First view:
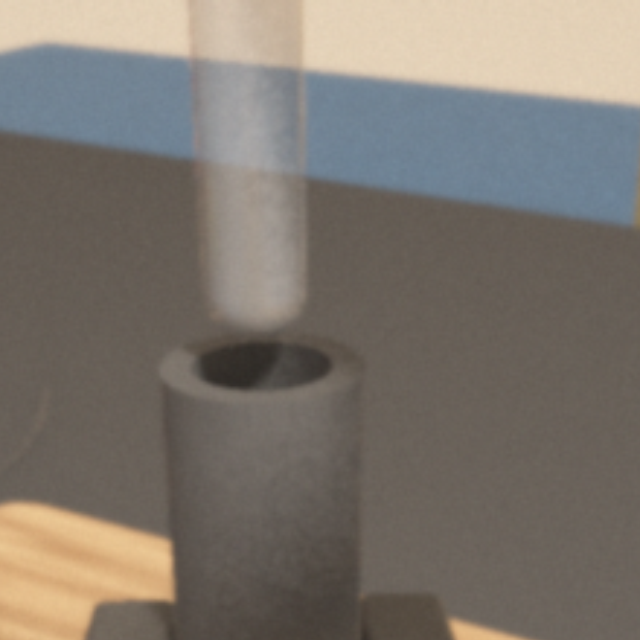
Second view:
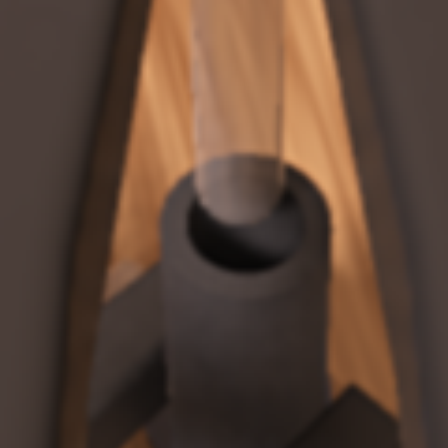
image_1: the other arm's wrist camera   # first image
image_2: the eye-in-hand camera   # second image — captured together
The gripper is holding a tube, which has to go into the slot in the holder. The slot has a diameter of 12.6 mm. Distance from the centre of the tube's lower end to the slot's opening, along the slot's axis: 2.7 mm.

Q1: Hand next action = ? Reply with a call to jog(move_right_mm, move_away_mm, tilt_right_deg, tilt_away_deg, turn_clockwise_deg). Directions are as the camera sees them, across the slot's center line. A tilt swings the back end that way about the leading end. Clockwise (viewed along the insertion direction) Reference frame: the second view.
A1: jog(0.6, 0.0, 0, -1, 0)
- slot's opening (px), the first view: (261, 365)
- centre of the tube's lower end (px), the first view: (256, 336)
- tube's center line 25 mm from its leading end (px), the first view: (245, 22)
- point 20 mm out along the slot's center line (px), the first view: (256, 126)
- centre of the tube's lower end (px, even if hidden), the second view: (240, 206)
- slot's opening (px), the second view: (245, 223)
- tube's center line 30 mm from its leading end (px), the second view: (237, 7)
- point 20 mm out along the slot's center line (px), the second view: (244, 98)
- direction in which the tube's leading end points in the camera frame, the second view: [0.02, 0.77, 0.63]
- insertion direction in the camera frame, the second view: [0.02, 0.77, 0.64]
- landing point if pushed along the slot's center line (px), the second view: (240, 222)
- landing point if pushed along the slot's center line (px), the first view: (256, 367)
